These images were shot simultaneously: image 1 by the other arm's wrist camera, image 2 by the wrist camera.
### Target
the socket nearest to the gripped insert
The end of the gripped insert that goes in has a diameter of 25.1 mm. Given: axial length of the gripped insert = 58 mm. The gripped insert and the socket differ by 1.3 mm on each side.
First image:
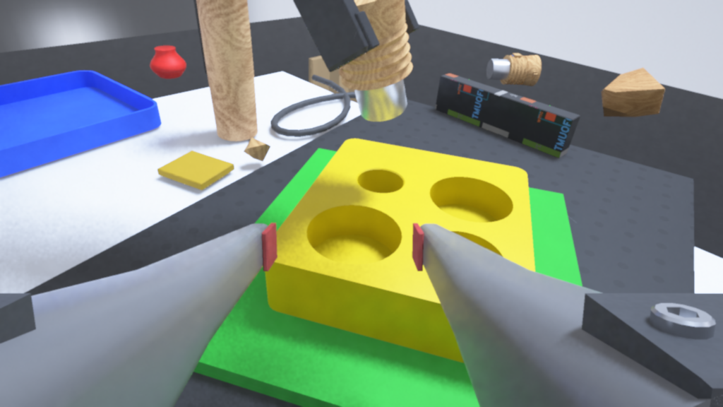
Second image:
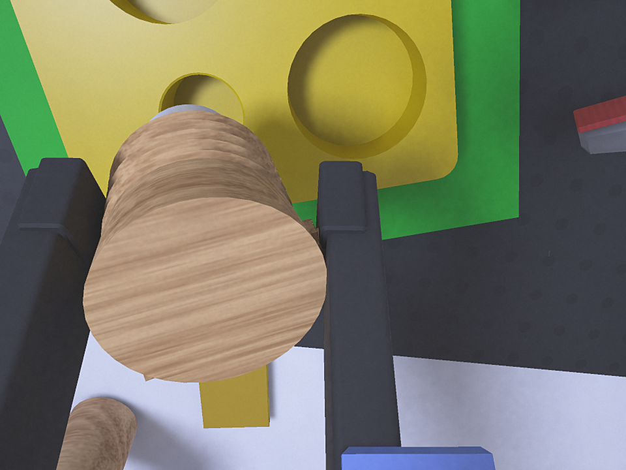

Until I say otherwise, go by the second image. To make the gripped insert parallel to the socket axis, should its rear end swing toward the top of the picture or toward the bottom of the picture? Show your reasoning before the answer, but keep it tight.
Tip at (190, 150)
50 mm back along its center line: (208, 270)
If it were straight, that would be at (133, 225)
The difference has a component of 51.4 px toward the bottom of the picture
At about 5.45 px/mm, that's 51.4 / 5.45 = 9.4 mm
Its rear end leans asin(9.4 / 50) = 11° that way, so its tip points toward the top of the picture
Answer: Up
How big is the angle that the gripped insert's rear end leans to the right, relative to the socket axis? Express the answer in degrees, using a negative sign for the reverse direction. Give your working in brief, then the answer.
Tip at (190, 150)
50 mm back along its center line: (208, 270)
If it were straight, that would be at (133, 225)
The difference has a component of 65.7 px to the right
At about 6.02 px/mm, that's 65.7 / 6.02 = 10.9 mm
Its rear end leans asin(10.9 / 50) = 13° that way, so its tip points to the left
Answer: 13
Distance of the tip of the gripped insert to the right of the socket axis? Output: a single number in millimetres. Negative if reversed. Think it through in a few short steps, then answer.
Tip at (190, 150), socket at (202, 117)
Gap along the axis ≈ 45.7 mm
Pushed straight in, it lands at (215, 118)
Its miss has a component of 13.4 px to the right
Scale that way ≈ 2.97 px/mm
Offset = 13.4 / 2.97 = 4.5 mm
Answer: 4.5
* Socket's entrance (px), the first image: (380, 179)
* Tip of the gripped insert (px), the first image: (383, 109)
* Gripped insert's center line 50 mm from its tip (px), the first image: (364, 11)
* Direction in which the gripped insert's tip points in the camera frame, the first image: [0.21, 0.74, 0.64]
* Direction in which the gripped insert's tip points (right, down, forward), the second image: [-0.26, -0.55, 0.79]
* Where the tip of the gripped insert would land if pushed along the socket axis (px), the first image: (377, 183)
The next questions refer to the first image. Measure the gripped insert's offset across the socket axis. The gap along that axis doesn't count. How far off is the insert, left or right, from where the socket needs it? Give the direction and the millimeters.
1.9 mm left
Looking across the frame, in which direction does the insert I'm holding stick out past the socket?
To the left.
